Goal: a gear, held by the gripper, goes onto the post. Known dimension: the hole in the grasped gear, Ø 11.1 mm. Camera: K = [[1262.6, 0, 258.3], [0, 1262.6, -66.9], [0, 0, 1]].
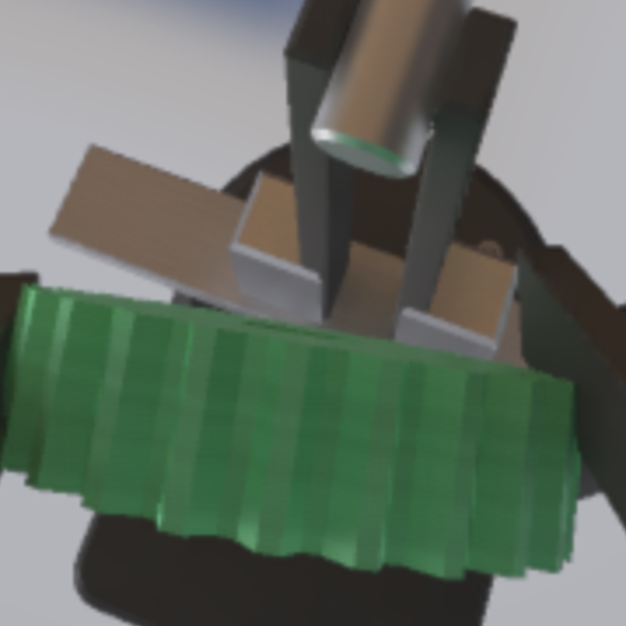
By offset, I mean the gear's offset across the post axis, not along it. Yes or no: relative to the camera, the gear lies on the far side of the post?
No
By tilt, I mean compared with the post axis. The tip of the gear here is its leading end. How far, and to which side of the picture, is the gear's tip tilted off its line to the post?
12° to the left
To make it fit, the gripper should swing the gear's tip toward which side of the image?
Right
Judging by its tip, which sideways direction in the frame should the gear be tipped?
Right
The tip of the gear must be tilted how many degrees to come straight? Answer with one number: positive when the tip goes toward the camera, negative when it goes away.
-4°
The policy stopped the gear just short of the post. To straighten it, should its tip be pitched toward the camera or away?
Its tip should be pitched away from the camera.
